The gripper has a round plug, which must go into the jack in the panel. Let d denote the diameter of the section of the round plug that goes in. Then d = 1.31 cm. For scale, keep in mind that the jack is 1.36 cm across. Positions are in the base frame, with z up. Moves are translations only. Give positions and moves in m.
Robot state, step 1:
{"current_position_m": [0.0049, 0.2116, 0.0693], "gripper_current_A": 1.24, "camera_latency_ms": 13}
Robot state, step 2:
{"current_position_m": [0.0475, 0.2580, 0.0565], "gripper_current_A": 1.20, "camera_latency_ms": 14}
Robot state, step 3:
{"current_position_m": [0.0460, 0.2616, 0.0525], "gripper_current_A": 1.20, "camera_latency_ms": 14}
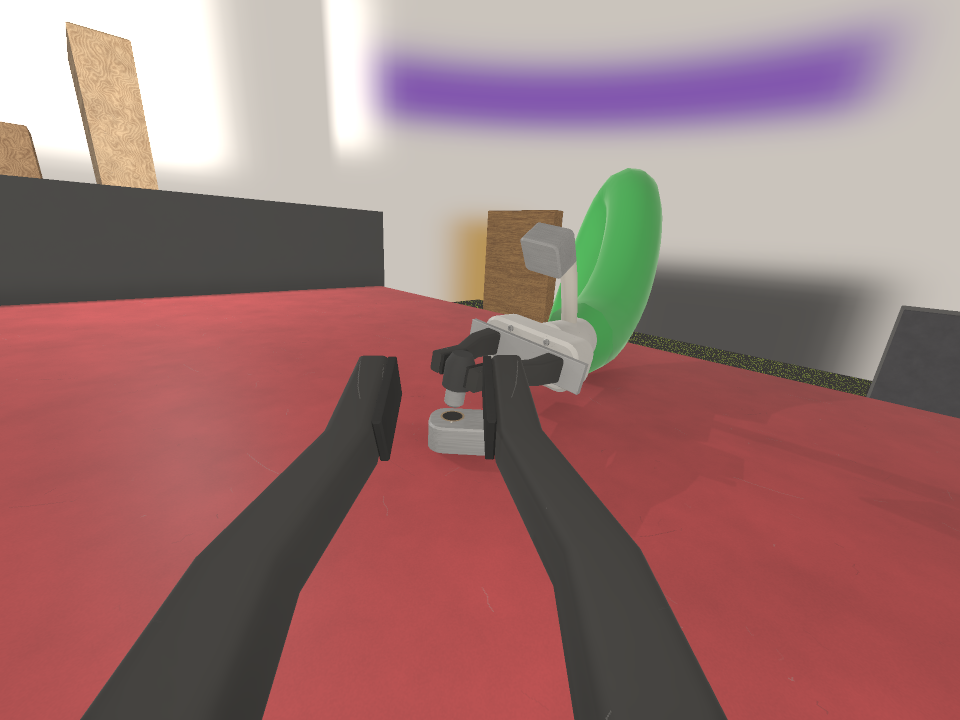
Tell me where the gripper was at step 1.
[0.0049, 0.2116, 0.0693]

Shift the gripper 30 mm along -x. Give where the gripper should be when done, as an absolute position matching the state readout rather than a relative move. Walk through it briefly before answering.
Now at [0.0460, 0.2616, 0.0525]
Move by [-0.0300, 0.0000, 0.0000]
x: 0.0460 - 0.0300 = 0.0160
y: 0.2616 + 0.0000 = 0.2616
z: 0.0525 + 0.0000 = 0.0525
Answer: [0.0160, 0.2616, 0.0525]
